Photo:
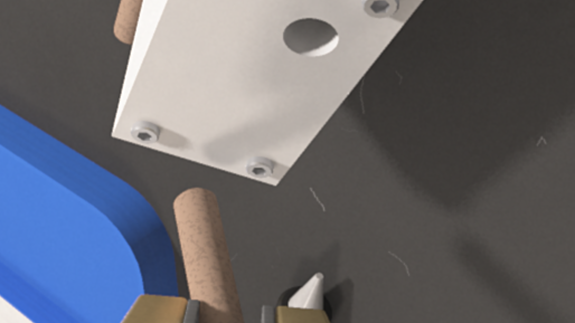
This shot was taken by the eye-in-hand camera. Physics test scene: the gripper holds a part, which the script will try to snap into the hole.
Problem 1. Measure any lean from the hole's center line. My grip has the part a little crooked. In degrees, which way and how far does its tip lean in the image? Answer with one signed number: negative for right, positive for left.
17°
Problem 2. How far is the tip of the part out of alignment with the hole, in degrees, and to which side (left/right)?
17 degrees, left
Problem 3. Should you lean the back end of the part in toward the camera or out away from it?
away
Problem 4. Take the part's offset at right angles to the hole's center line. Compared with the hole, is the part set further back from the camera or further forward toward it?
Further back
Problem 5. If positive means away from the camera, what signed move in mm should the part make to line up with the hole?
-41 mm
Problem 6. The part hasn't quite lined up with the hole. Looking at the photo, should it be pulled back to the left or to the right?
It should be pulled back to the right.
